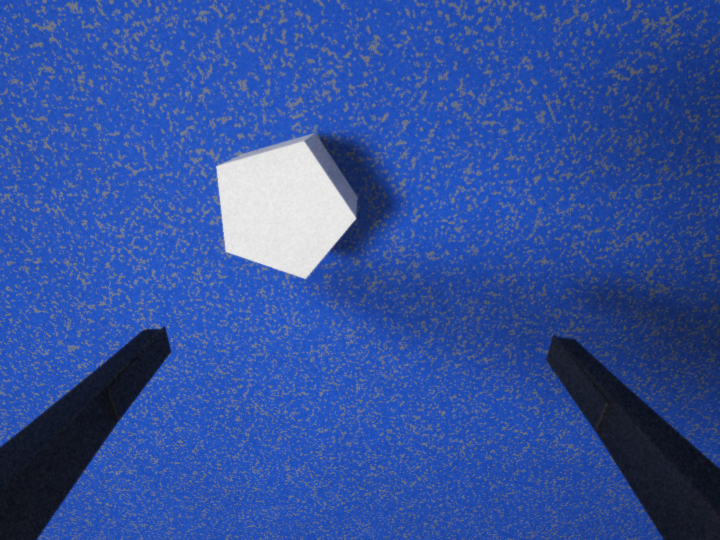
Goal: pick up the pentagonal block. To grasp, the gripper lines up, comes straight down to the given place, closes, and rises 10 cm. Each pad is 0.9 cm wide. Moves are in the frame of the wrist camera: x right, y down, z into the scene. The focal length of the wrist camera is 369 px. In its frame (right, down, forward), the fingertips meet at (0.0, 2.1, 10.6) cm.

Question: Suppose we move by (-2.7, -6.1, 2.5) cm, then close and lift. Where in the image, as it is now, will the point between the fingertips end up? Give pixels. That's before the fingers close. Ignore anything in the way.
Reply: (282, 156)

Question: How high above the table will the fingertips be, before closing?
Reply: 1.4 cm

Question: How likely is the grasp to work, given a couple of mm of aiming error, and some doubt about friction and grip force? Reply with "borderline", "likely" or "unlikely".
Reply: likely

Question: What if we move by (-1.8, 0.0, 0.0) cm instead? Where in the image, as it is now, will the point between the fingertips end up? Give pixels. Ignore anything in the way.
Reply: (295, 343)

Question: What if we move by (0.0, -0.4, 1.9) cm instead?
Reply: (359, 320)

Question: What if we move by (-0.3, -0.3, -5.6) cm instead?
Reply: (337, 404)

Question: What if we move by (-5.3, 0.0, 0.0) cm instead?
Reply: (174, 343)
